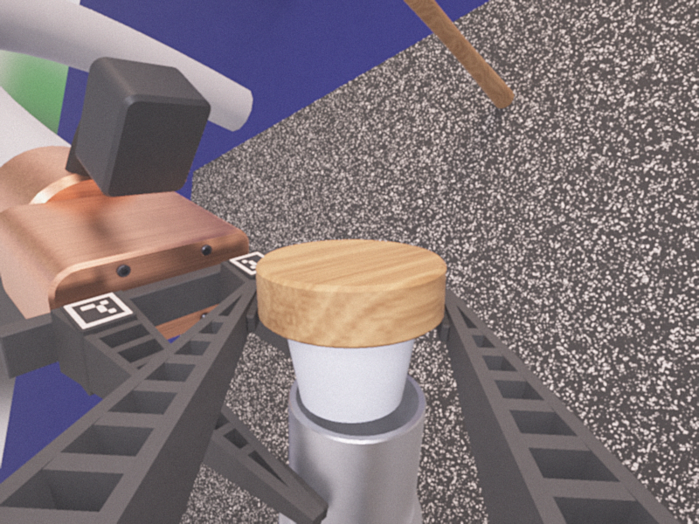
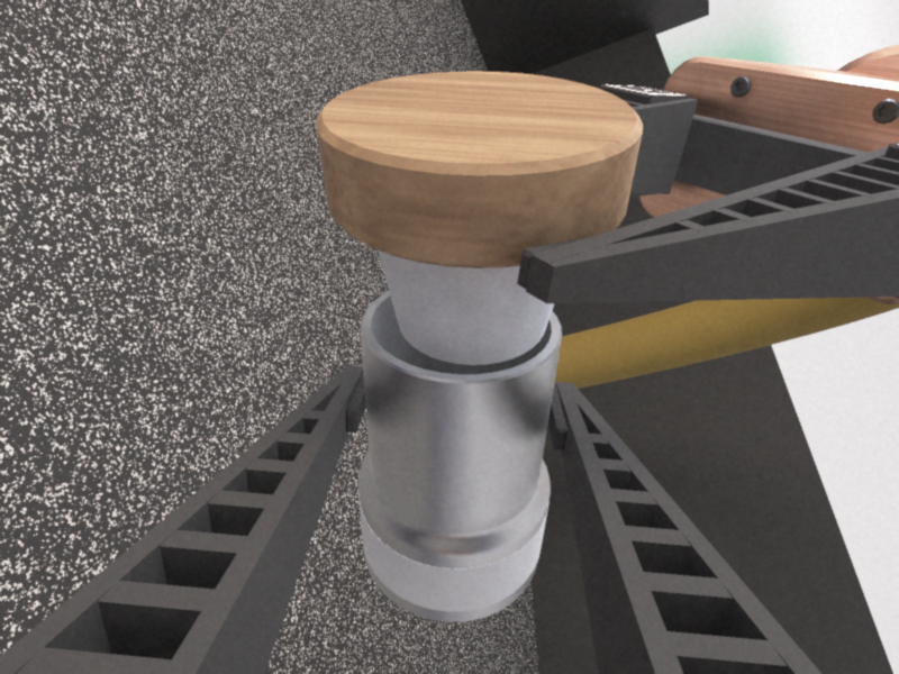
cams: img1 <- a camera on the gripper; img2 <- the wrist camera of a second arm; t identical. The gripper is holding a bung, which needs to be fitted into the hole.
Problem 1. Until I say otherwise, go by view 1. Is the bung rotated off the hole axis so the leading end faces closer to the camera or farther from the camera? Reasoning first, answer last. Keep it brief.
If it were straight, the bung would be seen about 55° from end-on
It's seen about 59° from end-on
Its rear end leans 59 - 55 = 4° farther from the camera, so its leading end points closer to the camera
Answer: closer

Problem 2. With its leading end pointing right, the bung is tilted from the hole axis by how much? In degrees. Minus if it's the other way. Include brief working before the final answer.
Leading end at (351, 391)
30 mm back along its center line: (351, 284)
If it were straight, that would be at (356, 287)
The difference has a component of 6.1 px left
At about 4.04 px/mm, that's 6.1 / 4.04 = 1.5 mm
Its rear end leans asin(1.5 / 30) = 3° that way, so its leading end points right
Answer: 3

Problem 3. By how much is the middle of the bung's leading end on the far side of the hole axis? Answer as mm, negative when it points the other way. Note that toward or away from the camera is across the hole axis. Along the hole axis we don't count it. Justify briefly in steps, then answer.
View 1: leading end at (351, 391), hole at (357, 393)
View 2: leading end at (471, 317), hole at (461, 320)
Let g be the gap along the axis, d the offset away from view 1's camera, and s the offset to the right in view 1
s ≈ -1.6 mm
In view 1 it looks 0.3 mm out along the axis: 0.81 g + 0.58 d = 0.3
In view 2 it looks 0.7 mm out along the axis: 0.85 g - 0.31 d + 0.42 s = 0.7
Solving: g = 1.2 mm, d = -1.2 mm
Answer: -1.2

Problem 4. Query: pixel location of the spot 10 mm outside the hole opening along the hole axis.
(359, 361)

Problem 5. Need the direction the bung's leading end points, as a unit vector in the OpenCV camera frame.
[0.00, 0.97, 0.26]

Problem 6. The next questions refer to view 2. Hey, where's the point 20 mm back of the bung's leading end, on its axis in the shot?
(474, 216)

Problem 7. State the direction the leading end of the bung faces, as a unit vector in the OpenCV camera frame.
[0.00, 0.79, 0.61]

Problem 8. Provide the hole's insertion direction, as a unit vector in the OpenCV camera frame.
[-0.03, 0.84, 0.54]

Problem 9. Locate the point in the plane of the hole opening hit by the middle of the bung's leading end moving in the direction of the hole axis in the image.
(471, 322)

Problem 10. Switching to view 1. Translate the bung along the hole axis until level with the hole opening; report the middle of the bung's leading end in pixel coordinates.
(351, 395)

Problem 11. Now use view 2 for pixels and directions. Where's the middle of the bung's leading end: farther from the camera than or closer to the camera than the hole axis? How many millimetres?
0.6 mm closer
